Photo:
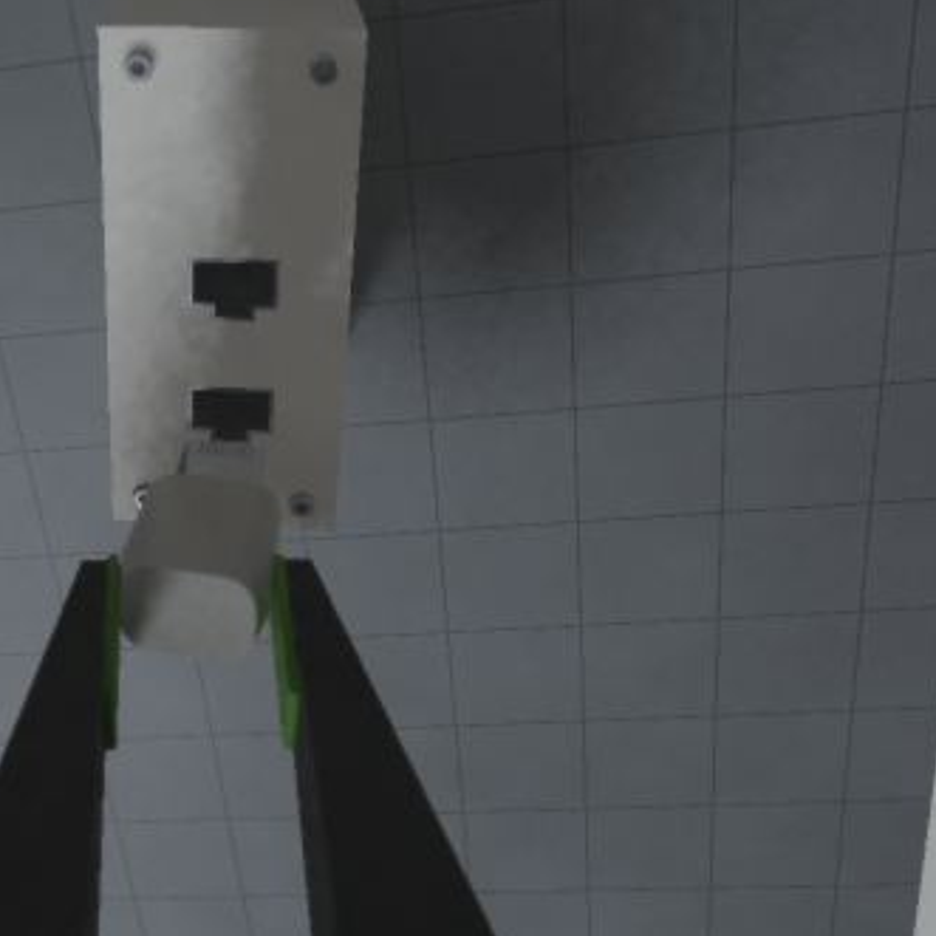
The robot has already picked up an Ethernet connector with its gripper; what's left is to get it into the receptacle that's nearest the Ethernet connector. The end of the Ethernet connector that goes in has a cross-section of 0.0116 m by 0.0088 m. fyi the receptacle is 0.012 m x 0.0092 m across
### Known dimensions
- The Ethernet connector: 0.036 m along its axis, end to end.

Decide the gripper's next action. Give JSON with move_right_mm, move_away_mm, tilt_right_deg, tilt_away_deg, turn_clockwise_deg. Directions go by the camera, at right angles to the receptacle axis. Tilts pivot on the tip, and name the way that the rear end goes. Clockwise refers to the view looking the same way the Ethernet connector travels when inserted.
{"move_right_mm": 0.3, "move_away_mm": -0.8, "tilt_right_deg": 6, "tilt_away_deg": 13, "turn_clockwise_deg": 0}
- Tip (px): (227, 464)
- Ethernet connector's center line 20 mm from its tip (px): (207, 537)
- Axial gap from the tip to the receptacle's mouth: 11.6 mm
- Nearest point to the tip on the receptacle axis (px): (229, 459)
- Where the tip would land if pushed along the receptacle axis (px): (228, 414)
